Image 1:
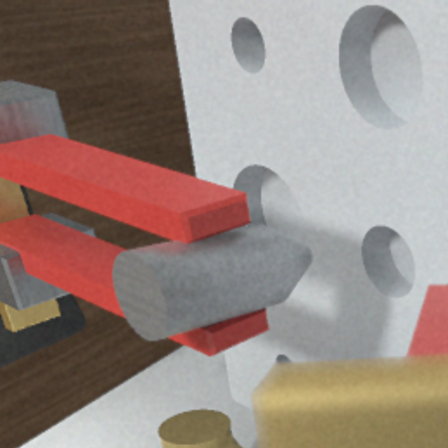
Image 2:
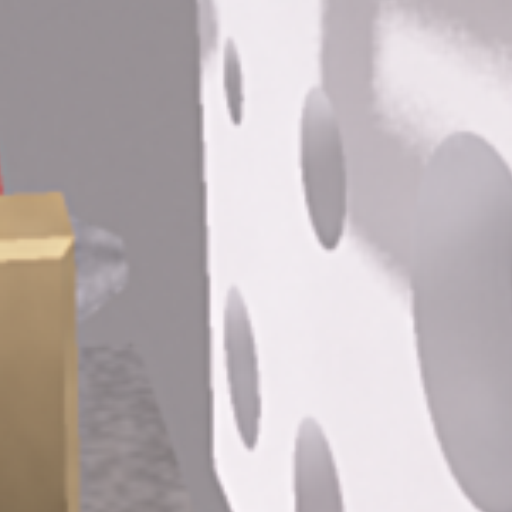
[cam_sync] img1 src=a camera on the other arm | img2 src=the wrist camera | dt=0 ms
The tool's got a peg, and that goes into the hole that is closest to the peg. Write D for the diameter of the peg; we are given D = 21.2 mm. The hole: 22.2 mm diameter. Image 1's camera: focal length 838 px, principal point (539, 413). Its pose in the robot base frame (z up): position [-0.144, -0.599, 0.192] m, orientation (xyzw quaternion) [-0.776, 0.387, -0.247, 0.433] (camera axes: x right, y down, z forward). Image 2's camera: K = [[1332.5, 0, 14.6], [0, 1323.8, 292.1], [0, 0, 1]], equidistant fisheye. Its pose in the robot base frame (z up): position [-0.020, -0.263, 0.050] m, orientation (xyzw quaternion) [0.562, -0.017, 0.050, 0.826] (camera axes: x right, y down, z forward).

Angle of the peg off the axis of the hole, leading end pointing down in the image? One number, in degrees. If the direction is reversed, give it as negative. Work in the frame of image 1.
+2.8

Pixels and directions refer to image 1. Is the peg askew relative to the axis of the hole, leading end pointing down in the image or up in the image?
down

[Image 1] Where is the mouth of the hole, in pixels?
(388, 262)

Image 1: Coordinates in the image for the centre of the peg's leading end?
(304, 254)

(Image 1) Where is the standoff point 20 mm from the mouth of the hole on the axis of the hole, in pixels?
(337, 280)

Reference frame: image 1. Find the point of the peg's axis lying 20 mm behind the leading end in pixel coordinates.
(242, 270)

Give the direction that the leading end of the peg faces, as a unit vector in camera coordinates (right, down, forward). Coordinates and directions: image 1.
[0.58, -0.34, 0.74]

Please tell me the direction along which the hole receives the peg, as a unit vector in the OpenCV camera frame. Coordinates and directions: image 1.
[0.58, -0.39, 0.72]

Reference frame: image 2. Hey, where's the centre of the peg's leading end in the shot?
(123, 260)

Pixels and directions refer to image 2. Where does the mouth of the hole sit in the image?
(321, 168)

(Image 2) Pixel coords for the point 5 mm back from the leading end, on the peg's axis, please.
(85, 266)

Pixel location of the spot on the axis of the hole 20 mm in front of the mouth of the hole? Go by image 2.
(173, 182)

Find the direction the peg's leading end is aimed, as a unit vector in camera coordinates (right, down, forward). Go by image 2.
[0.99, -0.15, 0.02]

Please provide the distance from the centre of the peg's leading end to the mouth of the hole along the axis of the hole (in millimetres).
27.7

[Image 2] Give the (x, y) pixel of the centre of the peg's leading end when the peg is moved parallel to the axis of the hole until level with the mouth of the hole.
(330, 239)

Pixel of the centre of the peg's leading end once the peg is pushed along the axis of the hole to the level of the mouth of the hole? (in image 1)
(377, 231)
